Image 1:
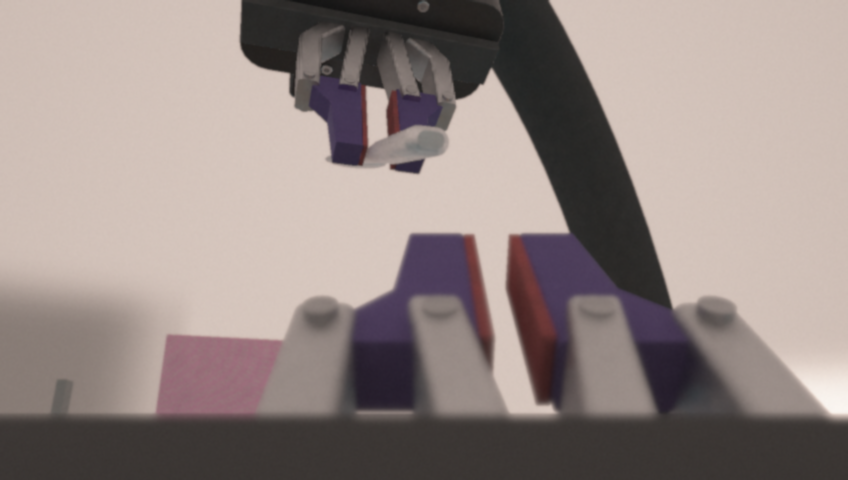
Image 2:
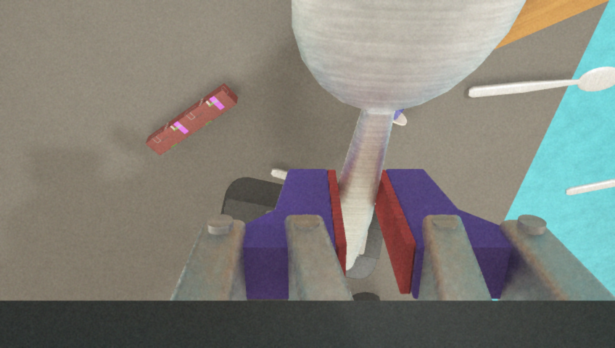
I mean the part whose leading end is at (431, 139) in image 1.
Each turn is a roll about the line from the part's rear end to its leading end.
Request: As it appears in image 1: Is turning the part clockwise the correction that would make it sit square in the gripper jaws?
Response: Yes

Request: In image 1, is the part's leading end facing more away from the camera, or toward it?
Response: Toward

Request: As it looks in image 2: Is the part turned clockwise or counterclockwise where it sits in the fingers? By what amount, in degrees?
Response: Clockwise, 1.9 degrees

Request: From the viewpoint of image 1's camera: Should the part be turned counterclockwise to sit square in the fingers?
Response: No

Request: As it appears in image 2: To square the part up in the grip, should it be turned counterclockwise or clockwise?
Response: Counterclockwise
